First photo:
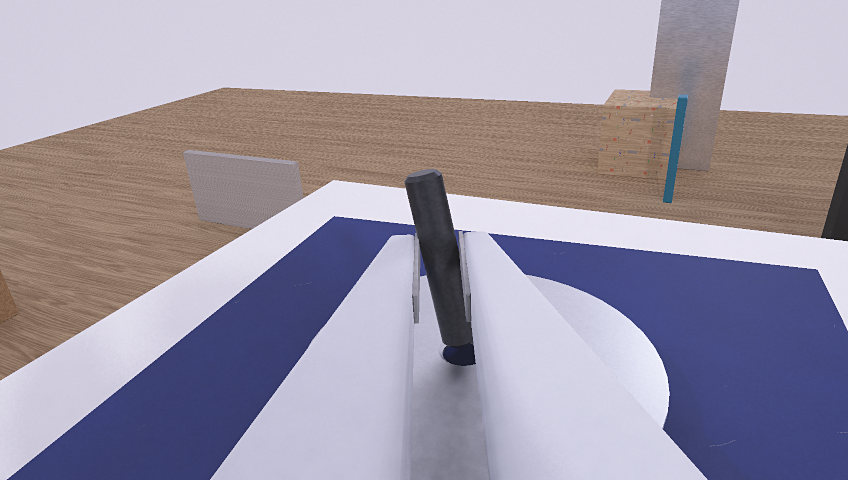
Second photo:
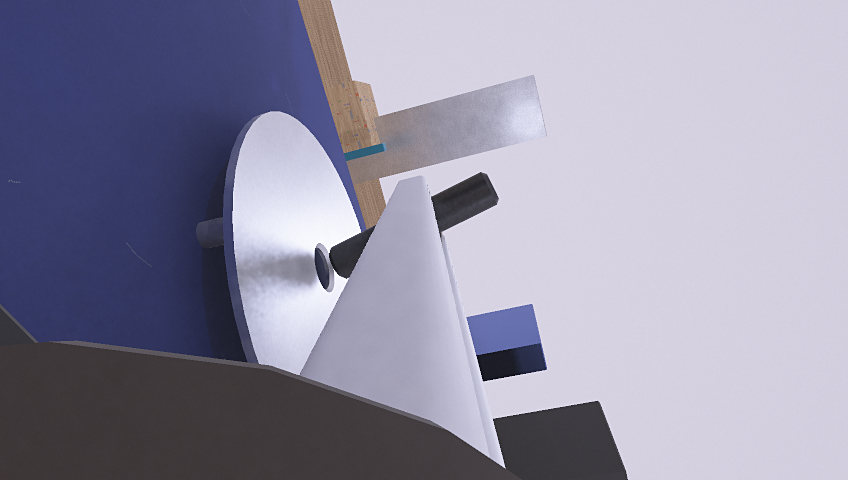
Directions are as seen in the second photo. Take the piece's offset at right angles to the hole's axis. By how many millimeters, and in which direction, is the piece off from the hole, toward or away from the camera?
1 mm toward the camera
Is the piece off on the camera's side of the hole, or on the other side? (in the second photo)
the camera's side
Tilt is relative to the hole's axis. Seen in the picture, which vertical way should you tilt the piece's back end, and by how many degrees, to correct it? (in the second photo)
Down, 13°
